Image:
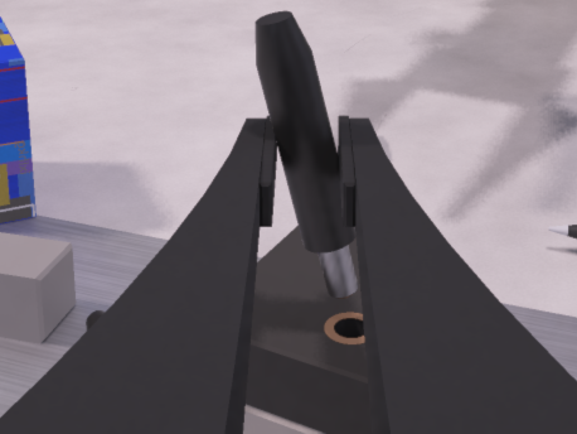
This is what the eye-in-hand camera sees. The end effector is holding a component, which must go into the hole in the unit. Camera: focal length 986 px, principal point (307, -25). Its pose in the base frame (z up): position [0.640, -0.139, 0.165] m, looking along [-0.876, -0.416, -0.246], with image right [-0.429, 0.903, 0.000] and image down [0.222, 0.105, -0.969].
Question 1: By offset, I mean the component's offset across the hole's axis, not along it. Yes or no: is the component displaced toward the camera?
No
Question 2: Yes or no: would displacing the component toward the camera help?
Yes
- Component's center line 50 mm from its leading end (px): (276, 28)
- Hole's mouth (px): (351, 328)
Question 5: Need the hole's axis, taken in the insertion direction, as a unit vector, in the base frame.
[0.00, 0.00, -1.00]
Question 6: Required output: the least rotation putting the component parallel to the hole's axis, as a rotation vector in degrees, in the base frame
[-12, -6, 0]
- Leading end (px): (344, 292)
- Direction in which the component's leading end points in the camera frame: [0.23, 0.94, 0.25]
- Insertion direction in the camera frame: [0.00, 0.97, 0.25]
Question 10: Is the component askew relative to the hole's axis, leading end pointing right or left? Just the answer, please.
Right
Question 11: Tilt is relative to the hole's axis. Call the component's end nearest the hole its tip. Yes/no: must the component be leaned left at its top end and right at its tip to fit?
no
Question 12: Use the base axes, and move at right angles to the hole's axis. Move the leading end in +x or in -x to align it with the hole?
+x
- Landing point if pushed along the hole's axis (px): (343, 319)
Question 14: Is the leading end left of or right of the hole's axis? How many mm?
Left, 1 mm
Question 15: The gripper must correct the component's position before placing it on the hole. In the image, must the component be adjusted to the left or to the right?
To the right
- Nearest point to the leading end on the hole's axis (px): (351, 301)
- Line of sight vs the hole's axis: 56°
